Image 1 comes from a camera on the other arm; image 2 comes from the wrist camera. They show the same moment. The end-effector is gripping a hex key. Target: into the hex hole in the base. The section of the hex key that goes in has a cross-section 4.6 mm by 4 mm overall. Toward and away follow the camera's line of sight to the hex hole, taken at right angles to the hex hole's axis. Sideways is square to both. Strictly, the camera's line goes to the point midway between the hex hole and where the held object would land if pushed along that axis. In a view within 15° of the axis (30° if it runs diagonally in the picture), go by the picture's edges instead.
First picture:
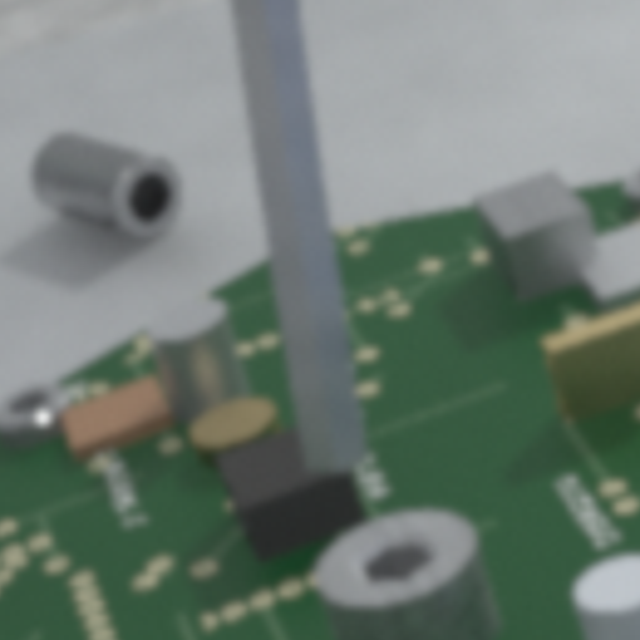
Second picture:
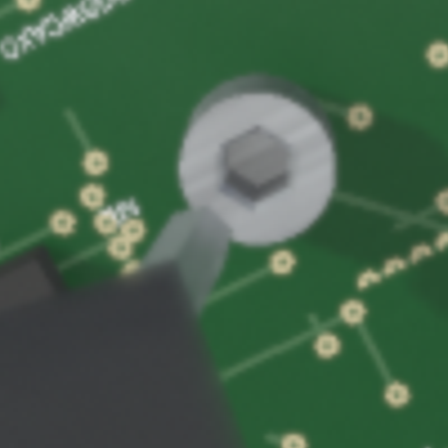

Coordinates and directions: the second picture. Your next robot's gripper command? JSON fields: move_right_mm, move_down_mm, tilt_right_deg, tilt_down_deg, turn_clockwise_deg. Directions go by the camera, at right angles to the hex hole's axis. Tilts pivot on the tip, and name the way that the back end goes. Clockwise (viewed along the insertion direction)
{"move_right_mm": 3.7, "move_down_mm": -3.3, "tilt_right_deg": 3, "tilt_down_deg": 5, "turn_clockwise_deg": -11}
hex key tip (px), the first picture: (336, 459)
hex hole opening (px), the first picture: (395, 557)
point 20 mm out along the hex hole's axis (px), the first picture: (315, 281)
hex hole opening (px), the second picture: (257, 169)
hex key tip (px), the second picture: (199, 237)
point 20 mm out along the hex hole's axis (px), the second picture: (249, 246)
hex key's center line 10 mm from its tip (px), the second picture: (183, 264)
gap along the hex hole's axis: 6 mm
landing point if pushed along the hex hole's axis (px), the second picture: (203, 216)
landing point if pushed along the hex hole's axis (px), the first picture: (358, 530)
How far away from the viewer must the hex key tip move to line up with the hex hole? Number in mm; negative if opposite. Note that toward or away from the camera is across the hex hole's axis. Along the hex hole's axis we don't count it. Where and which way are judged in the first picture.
-5
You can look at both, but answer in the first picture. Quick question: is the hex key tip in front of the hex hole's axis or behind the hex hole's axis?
behind
